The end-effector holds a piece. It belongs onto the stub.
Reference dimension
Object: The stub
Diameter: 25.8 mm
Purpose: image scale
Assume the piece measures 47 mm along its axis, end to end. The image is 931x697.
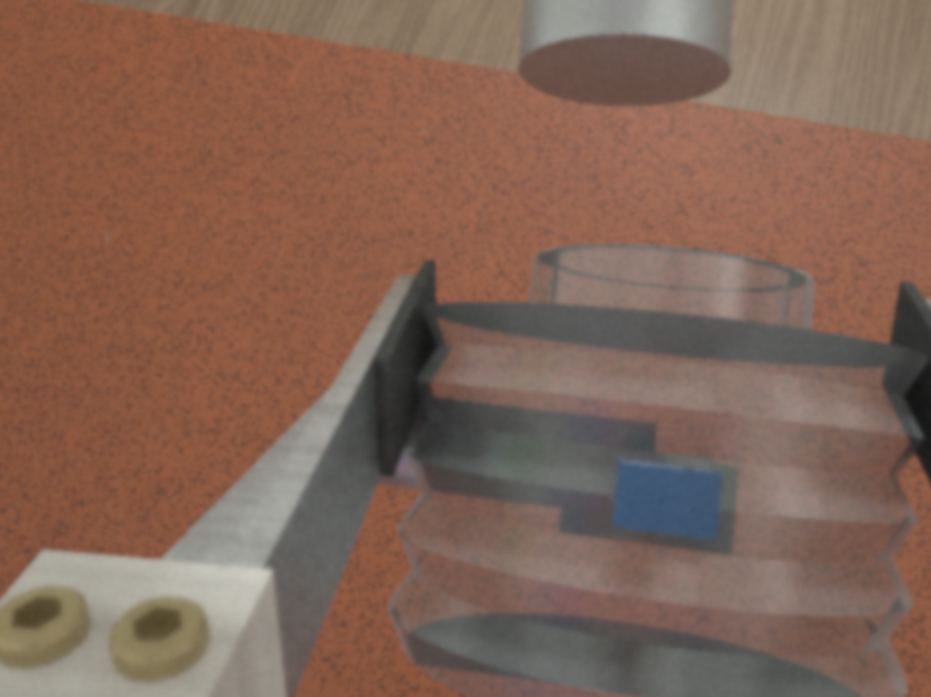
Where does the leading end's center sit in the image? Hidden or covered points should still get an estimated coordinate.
x=670, y=270
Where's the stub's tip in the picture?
x=622, y=73
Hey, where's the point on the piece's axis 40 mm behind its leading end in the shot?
x=638, y=609
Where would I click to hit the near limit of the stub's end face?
x=621, y=33
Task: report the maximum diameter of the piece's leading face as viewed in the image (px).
282 px
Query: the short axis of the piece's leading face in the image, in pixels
42 px
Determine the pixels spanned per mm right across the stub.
8.2
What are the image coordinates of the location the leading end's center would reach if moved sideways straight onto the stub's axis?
x=613, y=265
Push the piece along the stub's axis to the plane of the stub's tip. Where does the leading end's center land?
x=677, y=79
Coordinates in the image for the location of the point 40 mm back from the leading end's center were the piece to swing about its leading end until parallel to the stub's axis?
x=656, y=611
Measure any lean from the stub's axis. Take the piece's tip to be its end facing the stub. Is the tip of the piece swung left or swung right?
It's swung right.
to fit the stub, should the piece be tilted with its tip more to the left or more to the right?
left
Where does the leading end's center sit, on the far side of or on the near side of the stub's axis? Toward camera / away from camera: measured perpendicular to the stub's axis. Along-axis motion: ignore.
far side
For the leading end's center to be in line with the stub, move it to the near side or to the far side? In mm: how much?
near side, 2 mm
